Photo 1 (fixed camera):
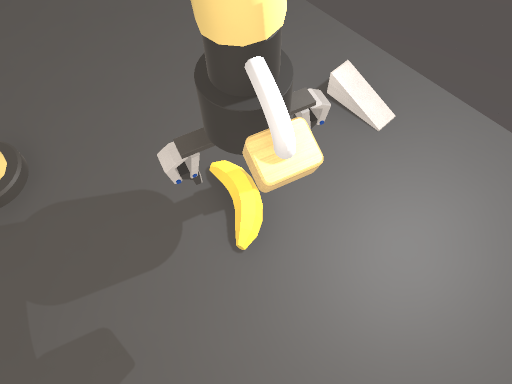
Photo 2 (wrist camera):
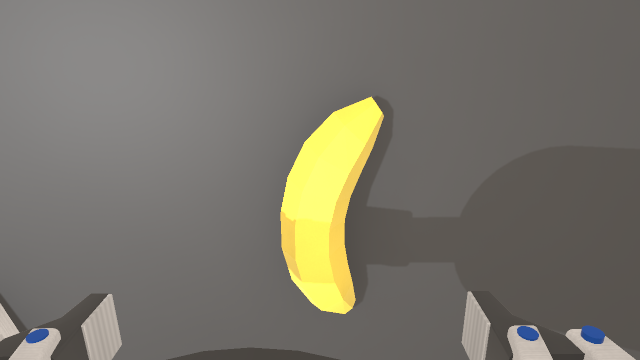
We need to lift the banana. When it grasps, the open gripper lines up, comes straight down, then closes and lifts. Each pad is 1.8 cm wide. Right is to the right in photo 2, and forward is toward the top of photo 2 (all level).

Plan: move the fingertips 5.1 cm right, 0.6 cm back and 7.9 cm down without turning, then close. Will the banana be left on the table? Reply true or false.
true

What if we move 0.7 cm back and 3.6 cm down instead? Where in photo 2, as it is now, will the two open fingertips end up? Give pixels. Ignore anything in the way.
(166, 274) and (430, 272)

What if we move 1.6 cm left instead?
(61, 318) and (408, 316)
